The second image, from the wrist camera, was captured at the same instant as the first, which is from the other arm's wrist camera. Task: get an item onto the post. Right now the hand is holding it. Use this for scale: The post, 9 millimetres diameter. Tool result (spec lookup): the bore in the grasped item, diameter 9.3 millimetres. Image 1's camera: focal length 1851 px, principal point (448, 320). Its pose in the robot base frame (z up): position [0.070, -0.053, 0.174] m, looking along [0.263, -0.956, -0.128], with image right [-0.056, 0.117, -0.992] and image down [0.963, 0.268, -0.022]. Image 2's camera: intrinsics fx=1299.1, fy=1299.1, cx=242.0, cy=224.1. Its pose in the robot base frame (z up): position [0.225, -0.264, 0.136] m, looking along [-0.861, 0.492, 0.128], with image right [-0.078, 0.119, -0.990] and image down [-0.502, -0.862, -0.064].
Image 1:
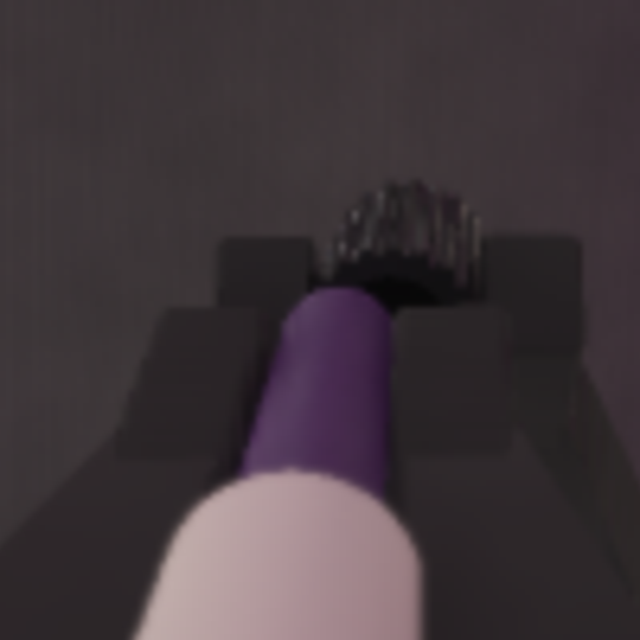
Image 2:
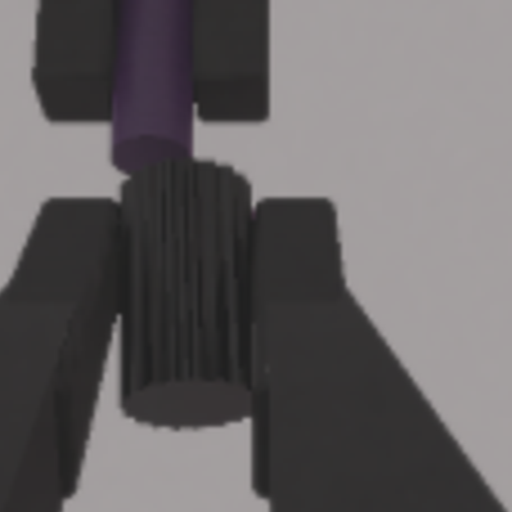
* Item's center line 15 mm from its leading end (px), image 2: (189, 321)
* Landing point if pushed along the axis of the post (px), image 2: (186, 156)
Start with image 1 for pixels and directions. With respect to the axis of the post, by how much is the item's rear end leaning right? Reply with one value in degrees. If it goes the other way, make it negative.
+3
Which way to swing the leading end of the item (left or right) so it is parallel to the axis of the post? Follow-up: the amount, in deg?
3 degrees right
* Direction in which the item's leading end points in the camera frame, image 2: [-0.05, -0.88, 0.47]
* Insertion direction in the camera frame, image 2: [0.01, -0.86, 0.50]
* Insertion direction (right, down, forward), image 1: [0.00, 0.26, -0.96]
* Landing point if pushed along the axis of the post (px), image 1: (390, 347)
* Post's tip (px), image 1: (339, 343)
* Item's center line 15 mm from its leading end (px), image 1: (404, 280)
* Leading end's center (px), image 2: (185, 191)
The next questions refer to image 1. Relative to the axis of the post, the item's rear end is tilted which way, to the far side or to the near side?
Near side
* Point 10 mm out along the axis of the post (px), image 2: (146, 239)
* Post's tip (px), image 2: (150, 158)
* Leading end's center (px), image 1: (391, 332)
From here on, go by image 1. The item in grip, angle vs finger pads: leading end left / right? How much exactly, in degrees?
3 degrees left
